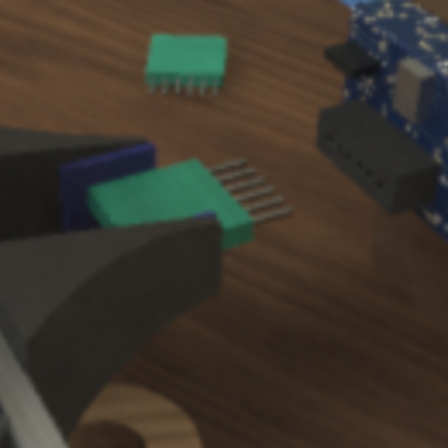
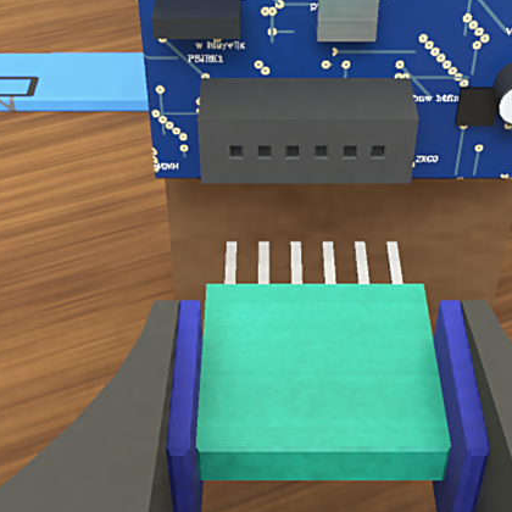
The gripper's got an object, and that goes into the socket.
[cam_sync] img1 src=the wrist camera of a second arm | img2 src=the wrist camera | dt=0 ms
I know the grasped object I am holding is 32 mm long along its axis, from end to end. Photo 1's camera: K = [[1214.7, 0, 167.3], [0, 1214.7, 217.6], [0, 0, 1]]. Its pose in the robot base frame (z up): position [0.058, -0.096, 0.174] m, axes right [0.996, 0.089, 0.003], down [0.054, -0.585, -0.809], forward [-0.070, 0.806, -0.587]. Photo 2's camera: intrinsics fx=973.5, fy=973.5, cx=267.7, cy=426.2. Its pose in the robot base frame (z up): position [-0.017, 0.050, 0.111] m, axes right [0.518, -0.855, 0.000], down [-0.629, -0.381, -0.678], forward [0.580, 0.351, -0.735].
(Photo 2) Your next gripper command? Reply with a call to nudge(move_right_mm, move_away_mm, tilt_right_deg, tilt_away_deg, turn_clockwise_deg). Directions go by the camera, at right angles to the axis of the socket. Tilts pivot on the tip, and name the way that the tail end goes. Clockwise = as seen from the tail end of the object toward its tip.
nudge(0.0, 0.0, 0, 0, 0)
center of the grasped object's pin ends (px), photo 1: (267, 185)
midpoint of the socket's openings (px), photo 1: (353, 161)
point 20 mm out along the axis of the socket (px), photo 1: (262, 187)
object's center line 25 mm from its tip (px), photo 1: (146, 220)
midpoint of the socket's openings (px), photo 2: (307, 152)
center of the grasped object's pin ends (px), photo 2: (311, 246)
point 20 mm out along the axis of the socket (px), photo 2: (311, 252)
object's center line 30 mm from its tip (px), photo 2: (321, 452)
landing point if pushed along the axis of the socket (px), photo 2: (307, 152)
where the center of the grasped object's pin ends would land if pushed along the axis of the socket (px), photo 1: (353, 161)
